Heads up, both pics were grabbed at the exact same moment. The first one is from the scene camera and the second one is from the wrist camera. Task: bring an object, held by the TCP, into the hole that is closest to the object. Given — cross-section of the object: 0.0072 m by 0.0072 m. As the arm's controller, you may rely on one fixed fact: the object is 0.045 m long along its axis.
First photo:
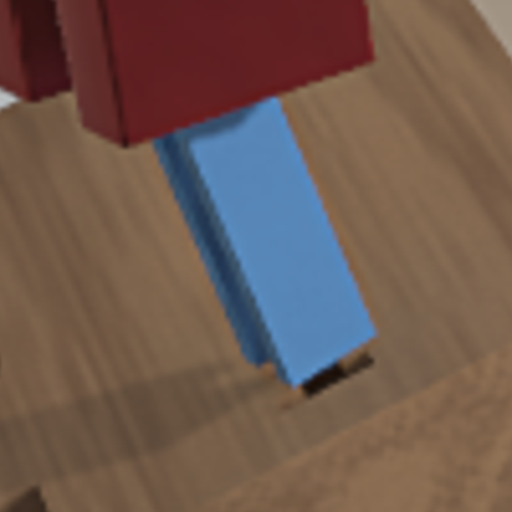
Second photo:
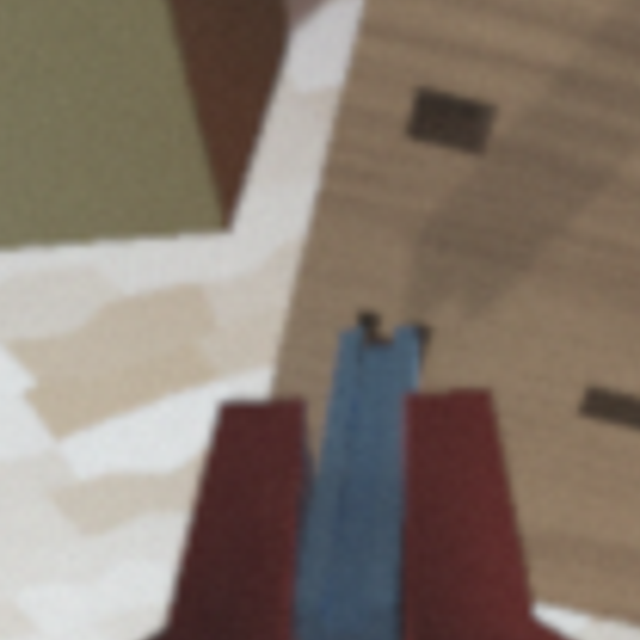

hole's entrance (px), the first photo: (316, 366)
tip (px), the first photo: (310, 347)
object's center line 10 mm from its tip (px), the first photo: (260, 230)
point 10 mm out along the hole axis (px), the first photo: (258, 254)
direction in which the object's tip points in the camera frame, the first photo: [0.30, 0.85, 0.42]
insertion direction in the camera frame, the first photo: [0.36, 0.83, 0.43]
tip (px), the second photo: (380, 360)
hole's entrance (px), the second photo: (387, 352)
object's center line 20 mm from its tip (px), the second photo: (368, 468)
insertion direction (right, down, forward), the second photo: [0.03, -0.48, 0.88]
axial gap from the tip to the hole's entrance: 1.9 mm
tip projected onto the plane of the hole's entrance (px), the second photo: (381, 352)
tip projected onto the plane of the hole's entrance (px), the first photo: (321, 368)

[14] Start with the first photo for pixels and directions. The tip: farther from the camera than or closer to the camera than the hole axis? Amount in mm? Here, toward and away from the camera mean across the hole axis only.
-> 0.6 mm closer

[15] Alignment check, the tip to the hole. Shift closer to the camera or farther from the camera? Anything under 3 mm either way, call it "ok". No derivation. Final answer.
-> ok

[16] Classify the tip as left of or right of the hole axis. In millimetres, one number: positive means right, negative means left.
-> +0.3

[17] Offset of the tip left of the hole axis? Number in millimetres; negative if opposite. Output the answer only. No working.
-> -0.3

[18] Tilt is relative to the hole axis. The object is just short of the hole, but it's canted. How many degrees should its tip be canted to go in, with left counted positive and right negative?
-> -4°

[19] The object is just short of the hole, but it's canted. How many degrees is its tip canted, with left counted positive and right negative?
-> +4°

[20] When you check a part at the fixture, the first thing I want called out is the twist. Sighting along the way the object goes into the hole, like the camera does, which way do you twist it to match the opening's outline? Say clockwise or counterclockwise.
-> clockwise
